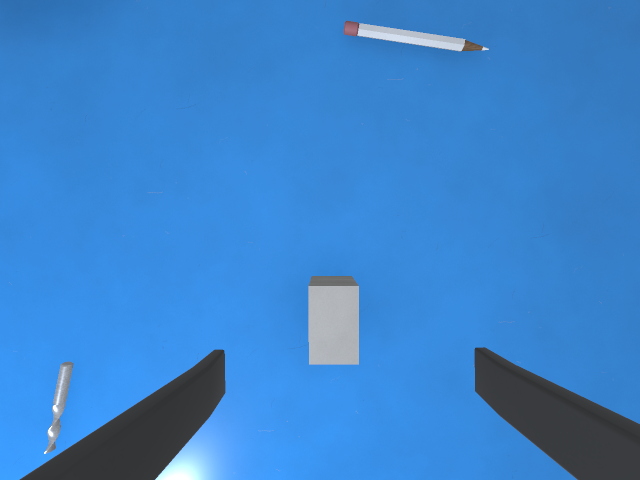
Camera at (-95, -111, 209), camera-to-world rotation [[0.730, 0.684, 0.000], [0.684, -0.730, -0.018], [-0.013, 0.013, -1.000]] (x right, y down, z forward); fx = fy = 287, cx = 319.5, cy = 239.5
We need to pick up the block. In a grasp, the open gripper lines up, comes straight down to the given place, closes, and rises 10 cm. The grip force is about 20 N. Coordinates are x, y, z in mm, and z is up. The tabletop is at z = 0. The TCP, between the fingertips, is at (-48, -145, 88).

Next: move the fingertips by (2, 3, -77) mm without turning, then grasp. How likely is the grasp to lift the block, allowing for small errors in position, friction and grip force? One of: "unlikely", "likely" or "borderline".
likely

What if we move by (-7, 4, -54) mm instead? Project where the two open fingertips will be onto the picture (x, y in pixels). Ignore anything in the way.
(252, 318) and (424, 316)
